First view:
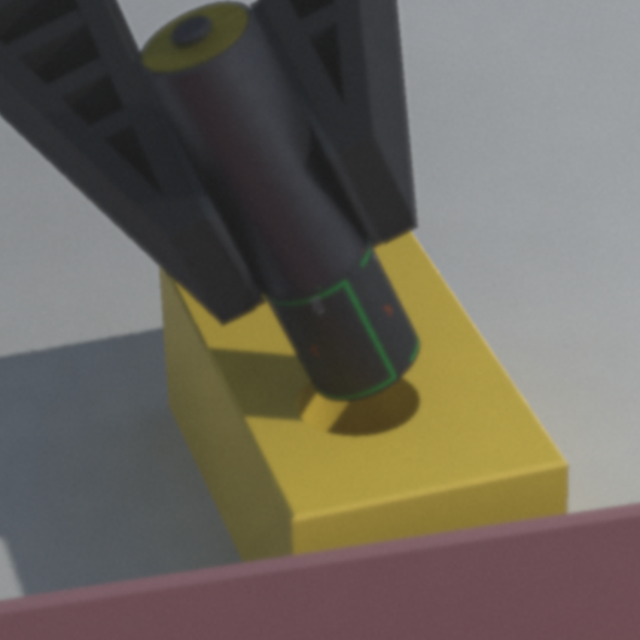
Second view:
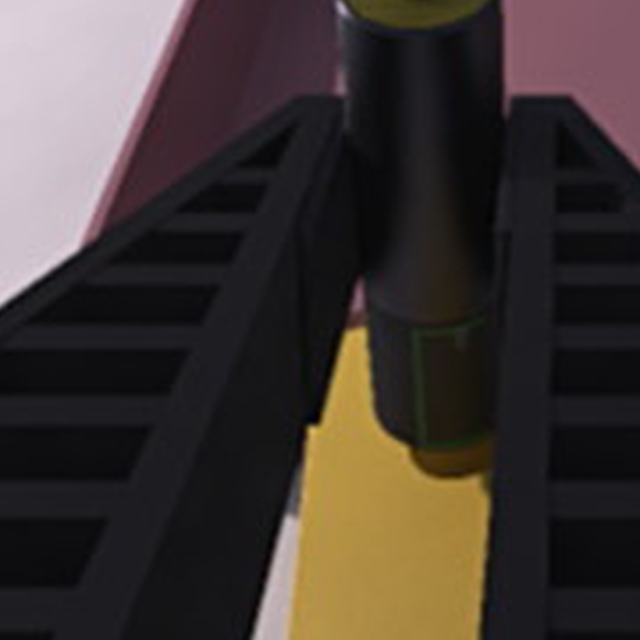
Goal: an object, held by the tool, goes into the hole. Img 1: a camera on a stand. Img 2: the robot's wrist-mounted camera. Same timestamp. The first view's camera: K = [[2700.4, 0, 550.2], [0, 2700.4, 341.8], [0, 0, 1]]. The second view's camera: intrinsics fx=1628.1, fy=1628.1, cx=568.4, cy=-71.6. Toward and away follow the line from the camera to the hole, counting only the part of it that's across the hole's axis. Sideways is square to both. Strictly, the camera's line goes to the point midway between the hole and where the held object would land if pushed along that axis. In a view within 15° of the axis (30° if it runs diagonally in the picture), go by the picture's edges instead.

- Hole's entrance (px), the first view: [358, 401]
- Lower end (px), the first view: [367, 364]
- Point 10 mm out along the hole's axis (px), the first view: [356, 332]
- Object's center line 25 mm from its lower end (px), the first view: [284, 207]
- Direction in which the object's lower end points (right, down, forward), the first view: [0.35, 0.74, 0.57]
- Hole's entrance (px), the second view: [475, 418]
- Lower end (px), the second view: [442, 398]
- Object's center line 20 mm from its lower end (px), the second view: [434, 249]
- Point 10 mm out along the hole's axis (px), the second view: [435, 351]
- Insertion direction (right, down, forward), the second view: [0.38, 0.81, 0.46]
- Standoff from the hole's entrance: 0.5 cm
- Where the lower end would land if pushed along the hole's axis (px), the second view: [461, 428]
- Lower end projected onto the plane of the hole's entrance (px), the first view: [368, 396]
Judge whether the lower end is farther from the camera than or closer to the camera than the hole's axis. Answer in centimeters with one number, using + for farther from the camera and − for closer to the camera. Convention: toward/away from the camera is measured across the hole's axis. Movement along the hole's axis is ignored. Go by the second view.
0.0
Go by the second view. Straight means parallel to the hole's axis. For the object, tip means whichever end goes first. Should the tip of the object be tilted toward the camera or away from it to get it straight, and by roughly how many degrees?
Toward the camera, 11°
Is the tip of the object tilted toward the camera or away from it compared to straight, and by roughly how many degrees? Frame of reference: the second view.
Away from the camera, 11°
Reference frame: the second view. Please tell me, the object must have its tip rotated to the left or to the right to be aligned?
To the right.
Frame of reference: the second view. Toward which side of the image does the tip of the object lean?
Left
